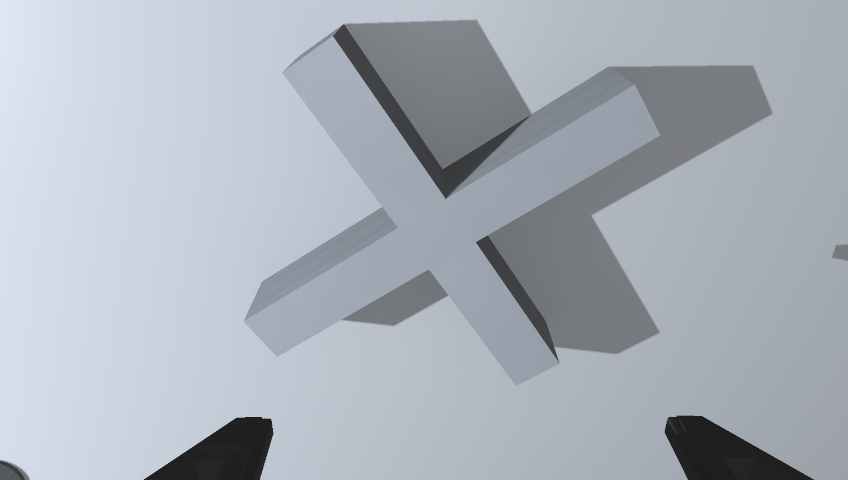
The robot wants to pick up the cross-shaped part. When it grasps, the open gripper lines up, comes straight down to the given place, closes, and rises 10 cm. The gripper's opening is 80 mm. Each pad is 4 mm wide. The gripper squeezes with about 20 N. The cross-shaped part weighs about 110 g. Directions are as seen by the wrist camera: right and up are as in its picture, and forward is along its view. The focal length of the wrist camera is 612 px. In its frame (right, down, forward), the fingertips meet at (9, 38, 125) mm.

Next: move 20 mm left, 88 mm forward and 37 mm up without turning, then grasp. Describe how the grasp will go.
It's held firmly, and lifts cleanly.

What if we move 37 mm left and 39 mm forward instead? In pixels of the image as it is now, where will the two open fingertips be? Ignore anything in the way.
(170, 381) and (470, 380)
